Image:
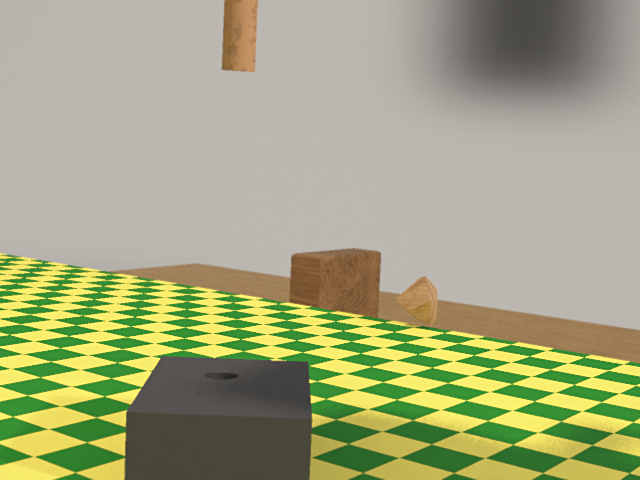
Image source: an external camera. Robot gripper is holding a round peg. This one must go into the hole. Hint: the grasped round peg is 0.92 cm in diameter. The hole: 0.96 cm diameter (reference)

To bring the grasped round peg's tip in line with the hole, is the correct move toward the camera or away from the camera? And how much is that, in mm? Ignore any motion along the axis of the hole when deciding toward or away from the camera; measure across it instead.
away, 2.1 mm
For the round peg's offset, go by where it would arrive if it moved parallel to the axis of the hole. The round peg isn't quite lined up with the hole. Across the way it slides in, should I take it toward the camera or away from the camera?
away
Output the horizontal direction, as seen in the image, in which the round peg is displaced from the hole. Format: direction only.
right
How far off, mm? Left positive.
-1.7 mm
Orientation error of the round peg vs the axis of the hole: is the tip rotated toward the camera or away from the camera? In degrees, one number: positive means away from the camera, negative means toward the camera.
4.0
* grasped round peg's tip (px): (238, 70)
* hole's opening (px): (221, 375)
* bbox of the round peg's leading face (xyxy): [221, 69, 254, 71]
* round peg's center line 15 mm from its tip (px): (240, 15)
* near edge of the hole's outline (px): (220, 379)
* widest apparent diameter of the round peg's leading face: 33 px
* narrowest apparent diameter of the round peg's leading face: 0 px
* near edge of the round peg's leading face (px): (238, 70)
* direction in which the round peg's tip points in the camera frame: [-0.06, 0.99, 0.16]
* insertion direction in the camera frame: [-0.05, 0.99, 0.09]
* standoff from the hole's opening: 86.2 mm
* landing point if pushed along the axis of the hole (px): (226, 377)
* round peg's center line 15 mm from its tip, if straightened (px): (240, 15)
